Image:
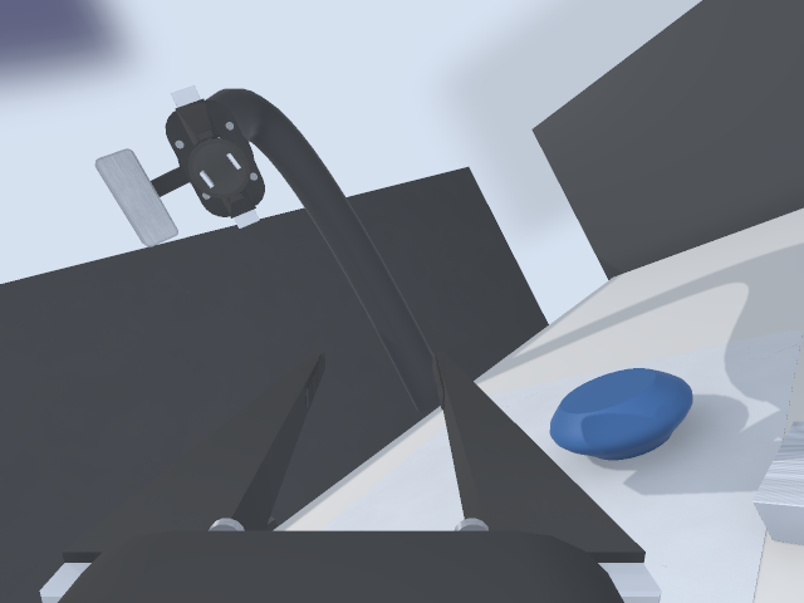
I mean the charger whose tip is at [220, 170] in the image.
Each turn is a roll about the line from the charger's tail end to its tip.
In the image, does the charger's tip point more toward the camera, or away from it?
Toward

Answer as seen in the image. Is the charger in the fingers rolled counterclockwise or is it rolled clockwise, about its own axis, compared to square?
Counterclockwise

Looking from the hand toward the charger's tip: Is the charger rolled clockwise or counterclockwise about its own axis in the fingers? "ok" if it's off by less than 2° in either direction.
Clockwise
